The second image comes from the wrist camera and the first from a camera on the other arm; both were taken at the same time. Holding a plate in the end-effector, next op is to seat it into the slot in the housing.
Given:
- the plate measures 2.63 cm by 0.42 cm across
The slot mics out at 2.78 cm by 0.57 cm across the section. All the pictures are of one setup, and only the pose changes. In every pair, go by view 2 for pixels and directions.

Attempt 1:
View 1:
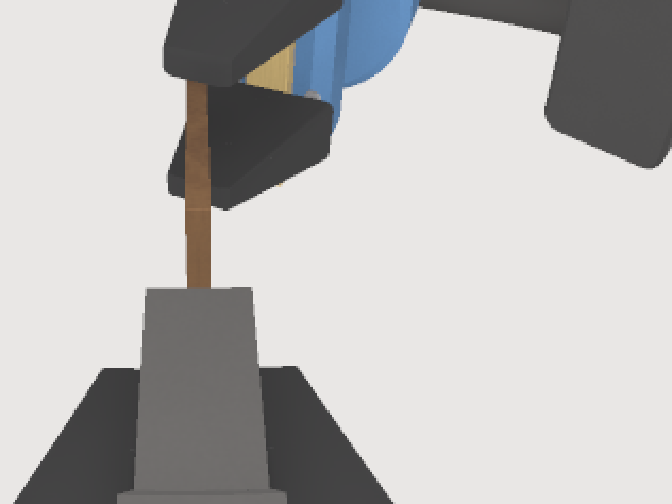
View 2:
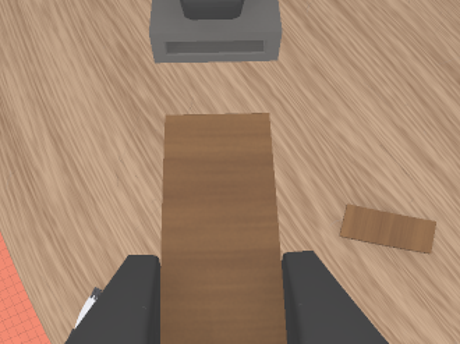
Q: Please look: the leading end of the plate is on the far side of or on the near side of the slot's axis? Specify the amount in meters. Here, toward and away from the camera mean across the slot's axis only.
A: 0.000 m
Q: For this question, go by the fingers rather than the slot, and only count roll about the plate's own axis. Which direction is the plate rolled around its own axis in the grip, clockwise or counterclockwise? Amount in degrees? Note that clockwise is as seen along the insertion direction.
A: 0.0 degrees
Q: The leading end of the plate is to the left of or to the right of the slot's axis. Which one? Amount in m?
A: 0.000 m
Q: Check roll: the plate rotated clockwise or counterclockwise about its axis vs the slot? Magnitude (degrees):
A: 0.0 degrees
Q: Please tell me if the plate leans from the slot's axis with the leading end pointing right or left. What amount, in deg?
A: 0.0 degrees
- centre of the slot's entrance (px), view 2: (215, 48)
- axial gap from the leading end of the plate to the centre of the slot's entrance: 0.022 m

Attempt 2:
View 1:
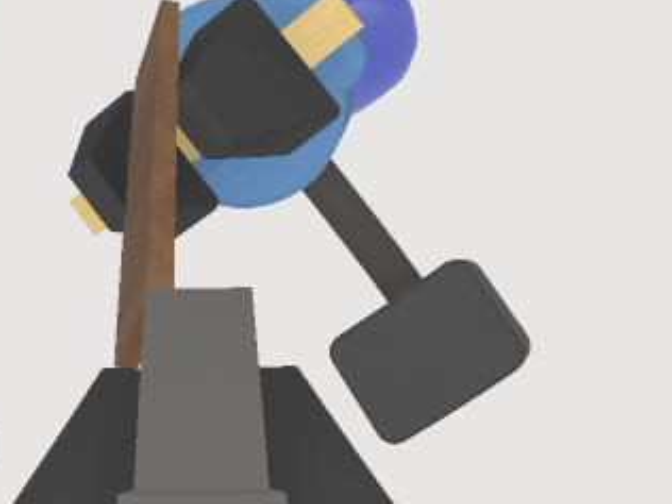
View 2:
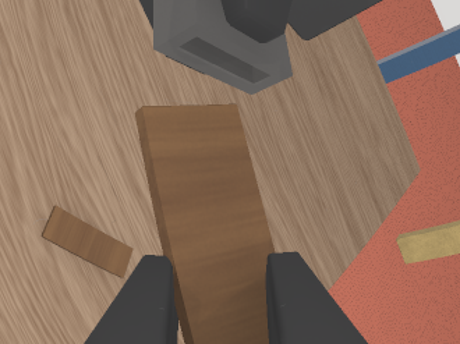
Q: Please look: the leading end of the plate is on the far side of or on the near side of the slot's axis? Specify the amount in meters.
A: 0.002 m to the far side
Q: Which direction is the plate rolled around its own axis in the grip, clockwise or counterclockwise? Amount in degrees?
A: 33.3 degrees clockwise
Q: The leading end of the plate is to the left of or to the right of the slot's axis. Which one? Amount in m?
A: 0.010 m left
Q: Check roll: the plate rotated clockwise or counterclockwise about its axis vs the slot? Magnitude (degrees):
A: 16.2 degrees counterclockwise
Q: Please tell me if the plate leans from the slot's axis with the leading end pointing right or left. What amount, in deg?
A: 8.4 degrees left
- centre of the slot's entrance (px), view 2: (227, 63)
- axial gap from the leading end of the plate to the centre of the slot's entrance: 0.010 m
